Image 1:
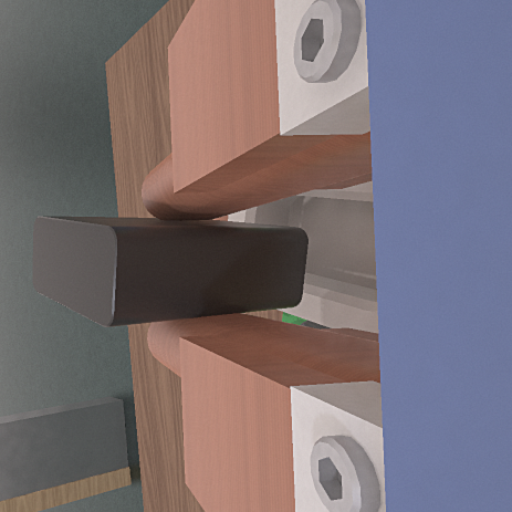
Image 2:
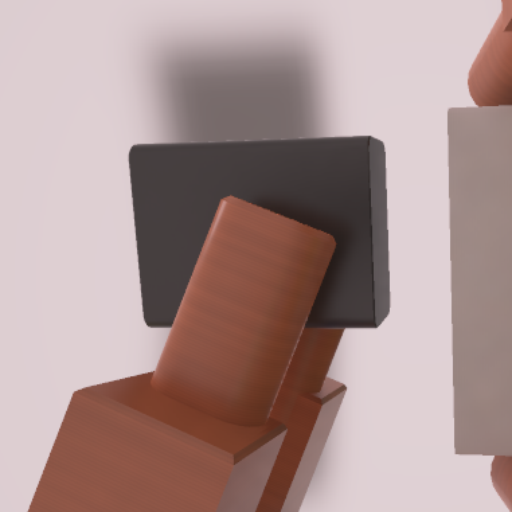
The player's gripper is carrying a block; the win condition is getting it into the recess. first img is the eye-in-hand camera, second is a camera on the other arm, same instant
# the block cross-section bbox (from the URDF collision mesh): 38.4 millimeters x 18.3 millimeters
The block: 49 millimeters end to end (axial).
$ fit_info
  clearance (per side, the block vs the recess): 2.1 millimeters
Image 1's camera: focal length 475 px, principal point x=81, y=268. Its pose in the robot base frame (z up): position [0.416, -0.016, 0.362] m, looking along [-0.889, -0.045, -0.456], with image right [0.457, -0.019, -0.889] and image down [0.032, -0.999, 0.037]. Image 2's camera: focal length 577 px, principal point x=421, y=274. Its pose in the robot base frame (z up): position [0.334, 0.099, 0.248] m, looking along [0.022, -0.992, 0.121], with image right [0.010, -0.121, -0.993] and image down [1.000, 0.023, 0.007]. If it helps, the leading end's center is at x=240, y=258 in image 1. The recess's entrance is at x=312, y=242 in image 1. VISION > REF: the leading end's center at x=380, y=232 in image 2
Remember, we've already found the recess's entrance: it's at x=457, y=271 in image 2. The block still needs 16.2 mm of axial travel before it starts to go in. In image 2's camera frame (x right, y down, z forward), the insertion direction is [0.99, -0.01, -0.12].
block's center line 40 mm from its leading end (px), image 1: x=104, y=263
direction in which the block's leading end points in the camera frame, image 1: [0.89, -0.03, 0.46]

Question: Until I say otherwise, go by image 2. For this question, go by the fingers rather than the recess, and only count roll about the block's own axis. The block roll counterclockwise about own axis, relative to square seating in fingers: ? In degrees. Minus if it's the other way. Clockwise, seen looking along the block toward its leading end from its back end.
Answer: -9.8
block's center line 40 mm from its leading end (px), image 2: x=199, y=235

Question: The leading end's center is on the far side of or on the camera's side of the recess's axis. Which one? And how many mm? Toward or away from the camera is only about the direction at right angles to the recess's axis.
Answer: far side, 4.0 mm
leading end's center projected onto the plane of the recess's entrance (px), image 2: x=458, y=230
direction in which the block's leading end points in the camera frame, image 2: [0.99, -0.01, -0.12]
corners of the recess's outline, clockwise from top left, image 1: x=253, y=191, x=409, y=205, x=388, y=308, x=243, y=268
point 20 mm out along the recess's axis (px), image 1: x=255, y=242

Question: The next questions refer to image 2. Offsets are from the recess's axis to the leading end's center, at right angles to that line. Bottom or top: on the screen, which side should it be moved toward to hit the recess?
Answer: bottom

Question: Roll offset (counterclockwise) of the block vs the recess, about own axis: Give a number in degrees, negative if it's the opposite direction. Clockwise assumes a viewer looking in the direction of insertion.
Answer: 3.1

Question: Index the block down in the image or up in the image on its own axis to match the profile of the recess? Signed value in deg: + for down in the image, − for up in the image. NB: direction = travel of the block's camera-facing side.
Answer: 3.1
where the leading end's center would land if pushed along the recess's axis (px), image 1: x=284, y=256

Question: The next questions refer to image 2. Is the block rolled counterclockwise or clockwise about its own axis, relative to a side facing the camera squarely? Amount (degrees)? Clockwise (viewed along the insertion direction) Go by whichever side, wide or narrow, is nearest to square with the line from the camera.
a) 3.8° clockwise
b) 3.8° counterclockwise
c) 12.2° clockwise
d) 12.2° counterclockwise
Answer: a
